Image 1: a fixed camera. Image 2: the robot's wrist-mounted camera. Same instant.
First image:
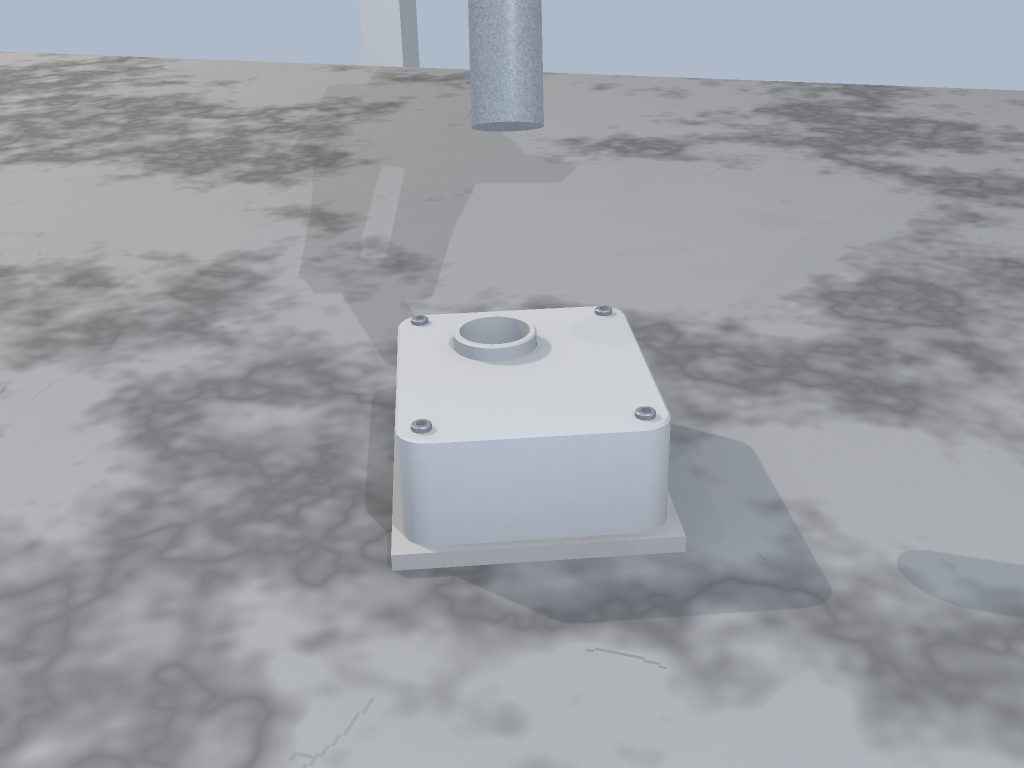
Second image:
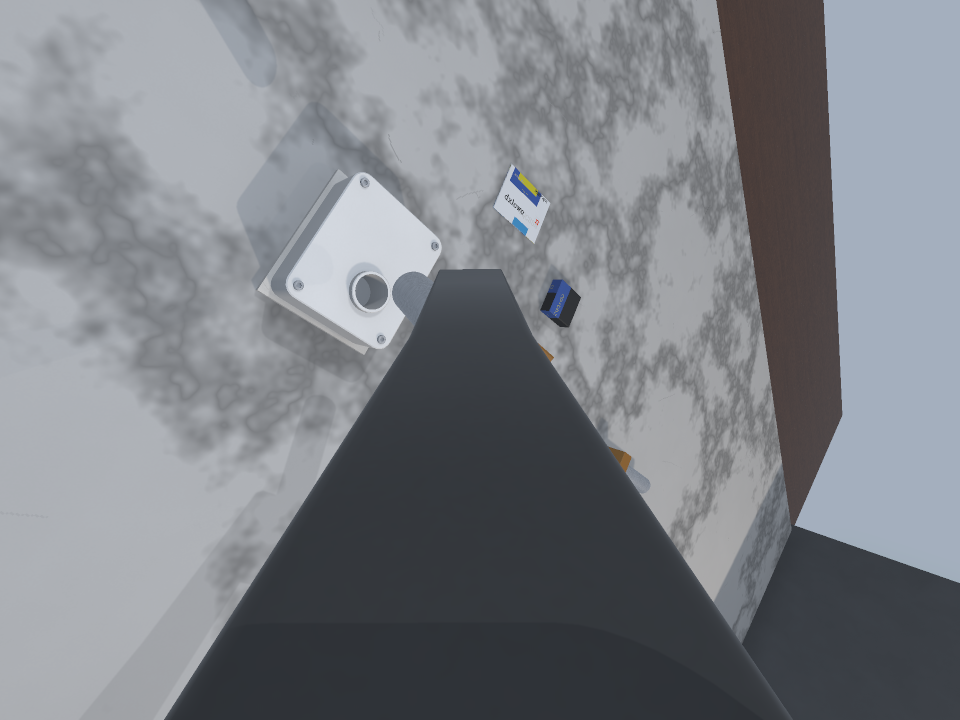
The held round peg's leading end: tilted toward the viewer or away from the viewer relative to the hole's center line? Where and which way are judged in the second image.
away
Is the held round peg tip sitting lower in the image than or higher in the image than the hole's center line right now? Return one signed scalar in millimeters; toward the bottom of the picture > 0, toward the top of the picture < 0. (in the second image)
0.0
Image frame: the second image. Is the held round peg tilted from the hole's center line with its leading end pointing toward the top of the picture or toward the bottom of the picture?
up
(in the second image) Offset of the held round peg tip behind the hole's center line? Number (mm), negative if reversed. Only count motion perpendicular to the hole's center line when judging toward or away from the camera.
-5.5
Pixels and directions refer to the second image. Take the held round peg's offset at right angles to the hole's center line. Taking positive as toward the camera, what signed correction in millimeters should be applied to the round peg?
-5.5 mm
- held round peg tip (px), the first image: (507, 126)
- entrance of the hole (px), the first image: (494, 330)
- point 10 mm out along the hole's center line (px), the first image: (493, 290)
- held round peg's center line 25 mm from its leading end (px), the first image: (505, 11)
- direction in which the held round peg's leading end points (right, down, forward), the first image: [0.02, 1.00, 0.09]
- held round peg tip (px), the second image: (412, 292)
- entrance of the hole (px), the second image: (372, 291)
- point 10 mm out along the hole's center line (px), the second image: (381, 292)
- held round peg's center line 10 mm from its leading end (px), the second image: (420, 299)
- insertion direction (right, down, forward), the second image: [-0.63, -0.12, 0.76]
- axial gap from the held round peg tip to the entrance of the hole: 47.6 mm
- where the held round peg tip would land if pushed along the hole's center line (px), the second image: (361, 291)
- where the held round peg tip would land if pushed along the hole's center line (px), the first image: (512, 324)
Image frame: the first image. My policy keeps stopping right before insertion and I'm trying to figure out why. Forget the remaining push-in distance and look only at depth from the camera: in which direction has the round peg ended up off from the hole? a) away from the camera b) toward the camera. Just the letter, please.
a
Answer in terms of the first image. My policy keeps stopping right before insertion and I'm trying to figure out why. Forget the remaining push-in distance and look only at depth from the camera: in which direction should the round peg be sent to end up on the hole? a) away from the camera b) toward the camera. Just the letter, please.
b
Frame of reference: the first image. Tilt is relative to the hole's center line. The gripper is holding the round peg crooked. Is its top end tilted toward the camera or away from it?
away
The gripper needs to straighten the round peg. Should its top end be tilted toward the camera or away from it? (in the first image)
toward
